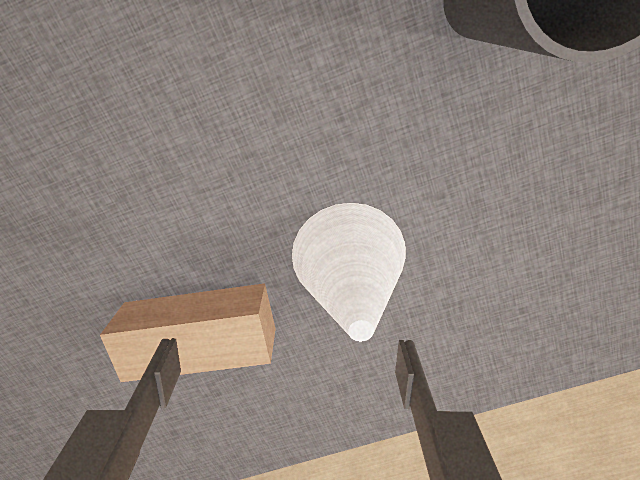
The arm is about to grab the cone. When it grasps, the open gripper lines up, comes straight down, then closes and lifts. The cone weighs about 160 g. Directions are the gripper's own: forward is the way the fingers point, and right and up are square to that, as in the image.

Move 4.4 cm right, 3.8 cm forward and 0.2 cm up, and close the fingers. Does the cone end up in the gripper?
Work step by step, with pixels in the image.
Open fingertips: (285, 304) and (468, 306)
Their height above the table: 8.5 cm
Way in: clear.
The fingers overlap it by 0.3 cm from their tips.
They meet a corner or a slope.
That's too steep for friction to hold.
Answer: No

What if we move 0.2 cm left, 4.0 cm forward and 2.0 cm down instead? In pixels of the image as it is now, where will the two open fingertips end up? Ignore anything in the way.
(200, 335) and (376, 336)

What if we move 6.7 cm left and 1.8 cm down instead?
(35, 385) and (247, 386)

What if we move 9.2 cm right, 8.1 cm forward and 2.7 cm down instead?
(363, 306) and (511, 307)

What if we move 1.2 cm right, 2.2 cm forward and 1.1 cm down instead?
(217, 343) and (409, 344)

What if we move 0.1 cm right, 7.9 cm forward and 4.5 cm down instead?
(223, 329) and (369, 330)

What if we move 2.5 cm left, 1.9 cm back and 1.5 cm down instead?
(109, 413) and (342, 414)

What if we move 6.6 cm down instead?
(194, 459) and (384, 459)
